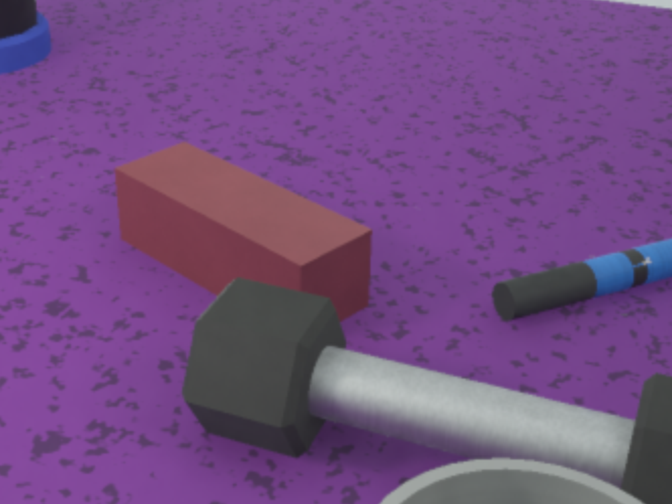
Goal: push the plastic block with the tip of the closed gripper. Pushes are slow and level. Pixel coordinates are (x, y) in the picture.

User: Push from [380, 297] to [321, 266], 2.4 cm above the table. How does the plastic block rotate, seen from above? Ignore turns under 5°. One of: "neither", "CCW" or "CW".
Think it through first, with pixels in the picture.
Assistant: In the picture, it goes mostly left.
The center of mass is at [237, 234]. Projected to the push's height, it's at [237, 222].
The push's line passes through the center of mass.
Pushing left, through the center of mass, slides it with almost no turn.
Answer: neither
